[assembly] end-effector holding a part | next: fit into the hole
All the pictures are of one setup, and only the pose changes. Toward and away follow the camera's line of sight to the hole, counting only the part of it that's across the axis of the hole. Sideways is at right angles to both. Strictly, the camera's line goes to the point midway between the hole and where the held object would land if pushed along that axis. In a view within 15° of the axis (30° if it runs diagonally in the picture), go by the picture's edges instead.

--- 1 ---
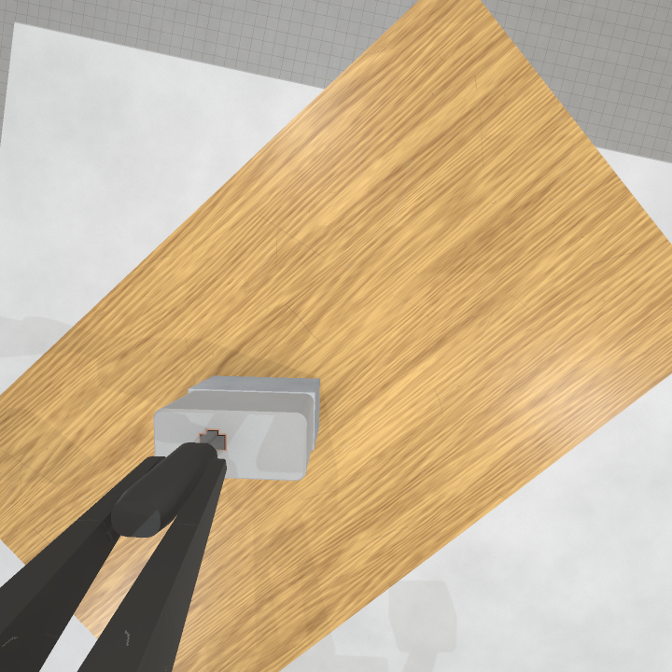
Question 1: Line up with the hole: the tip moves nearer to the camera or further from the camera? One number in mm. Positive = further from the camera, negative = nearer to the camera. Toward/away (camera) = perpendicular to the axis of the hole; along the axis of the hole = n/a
0.0
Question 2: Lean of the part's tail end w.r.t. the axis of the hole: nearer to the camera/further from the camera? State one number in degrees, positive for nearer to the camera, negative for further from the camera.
0
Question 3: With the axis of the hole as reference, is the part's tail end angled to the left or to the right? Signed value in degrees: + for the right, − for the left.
0
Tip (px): (212,442)

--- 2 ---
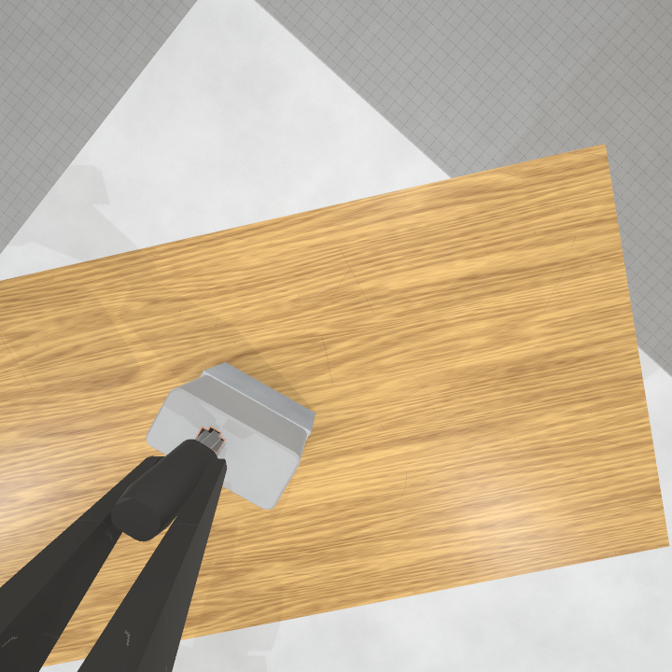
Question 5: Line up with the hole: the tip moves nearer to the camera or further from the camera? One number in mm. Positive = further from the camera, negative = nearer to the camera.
+3.7
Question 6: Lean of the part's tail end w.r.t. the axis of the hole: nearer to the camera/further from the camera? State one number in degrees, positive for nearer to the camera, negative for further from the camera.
-2
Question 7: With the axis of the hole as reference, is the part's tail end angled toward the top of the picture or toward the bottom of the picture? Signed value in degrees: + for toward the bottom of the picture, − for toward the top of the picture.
0
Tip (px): (212,442)

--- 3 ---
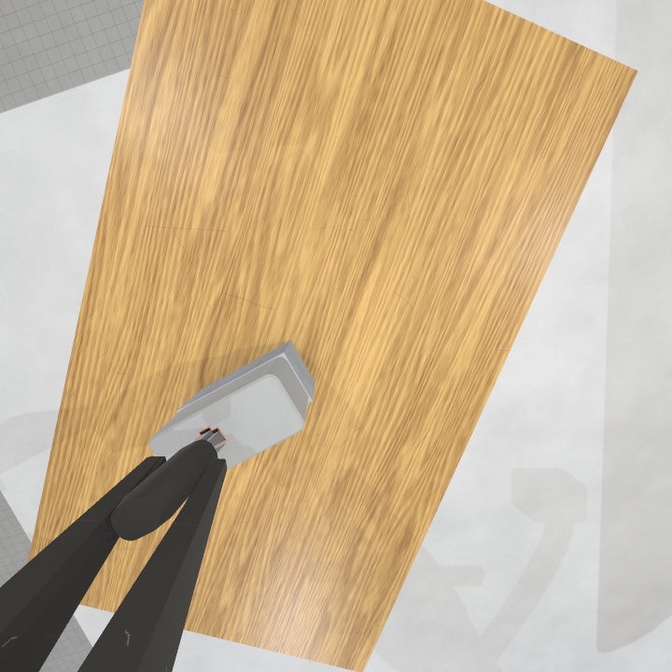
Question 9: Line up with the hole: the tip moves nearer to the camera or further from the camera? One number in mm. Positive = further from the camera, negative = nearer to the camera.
+3.1
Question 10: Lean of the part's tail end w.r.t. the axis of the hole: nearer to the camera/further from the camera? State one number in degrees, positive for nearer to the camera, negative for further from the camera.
+3
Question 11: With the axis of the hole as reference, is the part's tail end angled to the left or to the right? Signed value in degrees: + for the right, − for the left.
-6
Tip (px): (212,442)

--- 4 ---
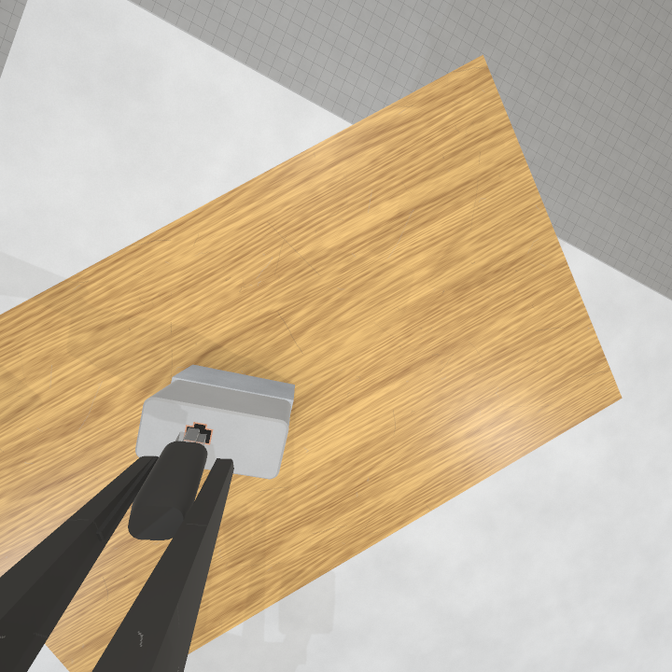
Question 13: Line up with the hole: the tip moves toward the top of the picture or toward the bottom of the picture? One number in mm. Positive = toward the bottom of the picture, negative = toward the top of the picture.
+3.2
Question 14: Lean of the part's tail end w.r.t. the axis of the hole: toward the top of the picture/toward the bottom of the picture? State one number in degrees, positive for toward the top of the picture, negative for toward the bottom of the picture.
-2
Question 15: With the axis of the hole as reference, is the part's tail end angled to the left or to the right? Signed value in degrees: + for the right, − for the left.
+8
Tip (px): (192,439)

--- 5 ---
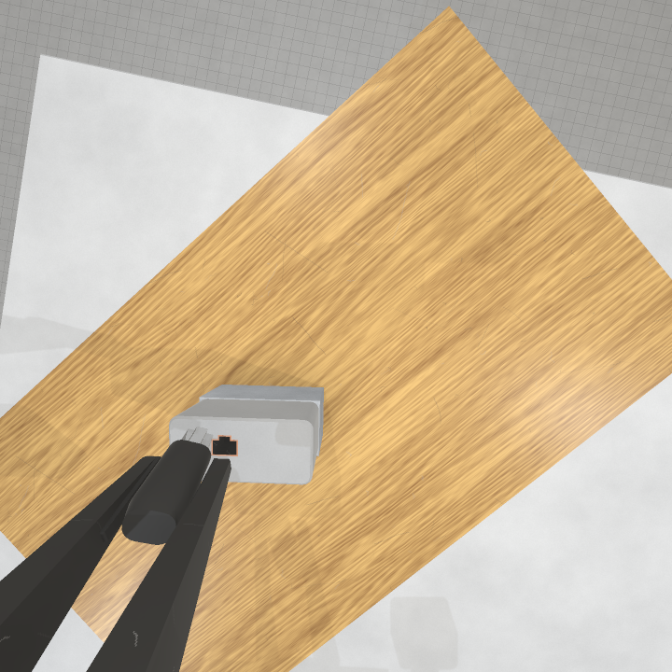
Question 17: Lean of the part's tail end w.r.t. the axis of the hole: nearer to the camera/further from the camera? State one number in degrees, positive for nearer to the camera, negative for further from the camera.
+3
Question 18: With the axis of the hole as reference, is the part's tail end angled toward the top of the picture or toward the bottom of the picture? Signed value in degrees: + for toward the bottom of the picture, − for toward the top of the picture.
+12
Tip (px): (199,437)

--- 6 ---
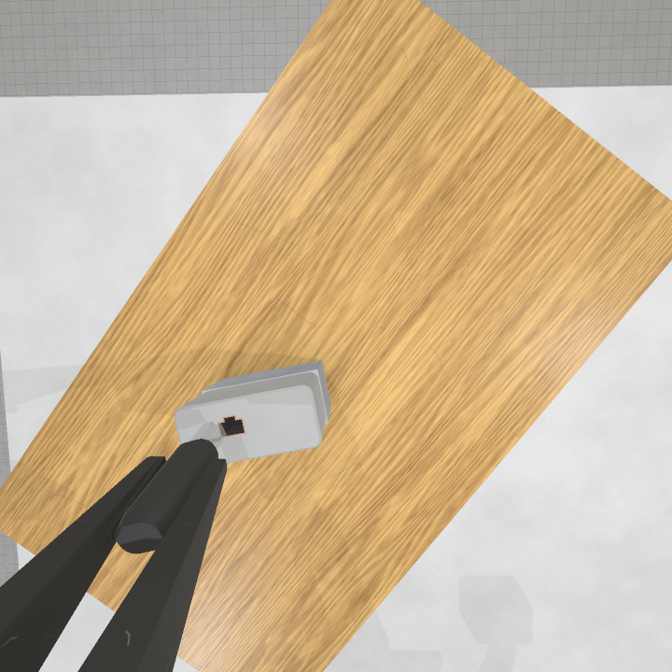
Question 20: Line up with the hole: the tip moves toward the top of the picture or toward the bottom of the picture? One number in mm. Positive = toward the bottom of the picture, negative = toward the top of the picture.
+3.1
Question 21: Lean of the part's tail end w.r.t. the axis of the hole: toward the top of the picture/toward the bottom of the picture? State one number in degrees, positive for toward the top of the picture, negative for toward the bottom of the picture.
-13
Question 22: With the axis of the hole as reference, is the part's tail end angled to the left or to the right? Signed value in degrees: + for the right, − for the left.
-1
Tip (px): (212,431)

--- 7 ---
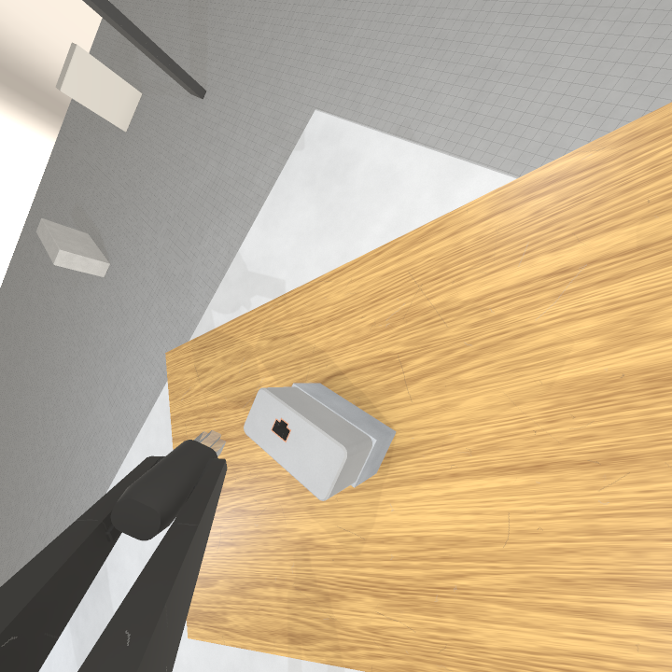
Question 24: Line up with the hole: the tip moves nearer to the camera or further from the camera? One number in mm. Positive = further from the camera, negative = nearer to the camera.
-1.2
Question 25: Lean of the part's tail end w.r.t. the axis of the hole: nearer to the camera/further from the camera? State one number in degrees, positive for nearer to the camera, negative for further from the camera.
+25
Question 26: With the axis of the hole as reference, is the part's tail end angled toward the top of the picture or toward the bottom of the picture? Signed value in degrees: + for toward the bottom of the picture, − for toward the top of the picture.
+19
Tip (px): (212,442)

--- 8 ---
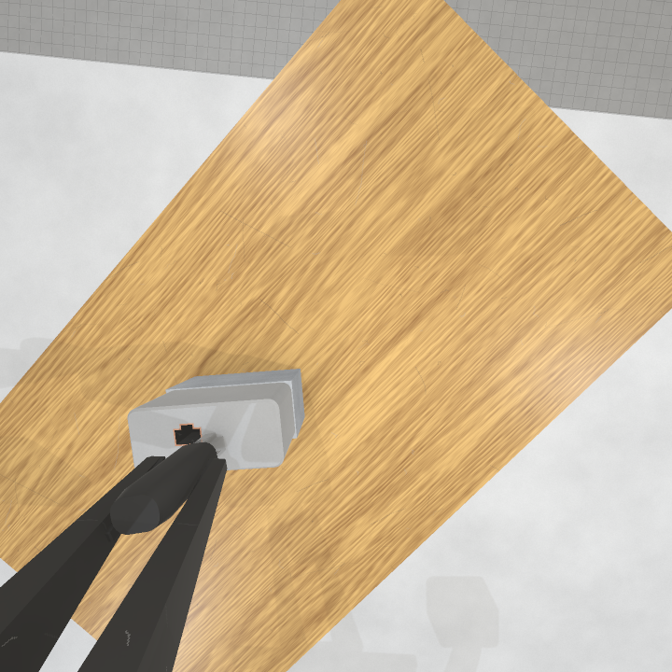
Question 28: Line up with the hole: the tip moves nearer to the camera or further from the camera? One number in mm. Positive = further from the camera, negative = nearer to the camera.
+6.5
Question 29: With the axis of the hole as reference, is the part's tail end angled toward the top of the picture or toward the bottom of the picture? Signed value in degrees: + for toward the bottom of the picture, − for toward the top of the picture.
-2
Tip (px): (212,444)
